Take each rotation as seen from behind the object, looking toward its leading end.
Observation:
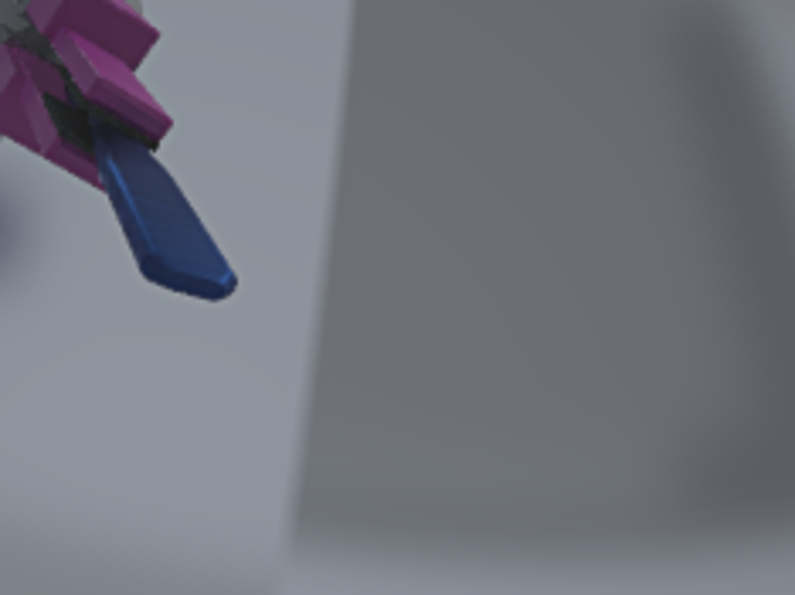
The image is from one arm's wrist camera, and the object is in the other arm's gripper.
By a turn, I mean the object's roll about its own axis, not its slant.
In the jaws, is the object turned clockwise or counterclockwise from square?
clockwise
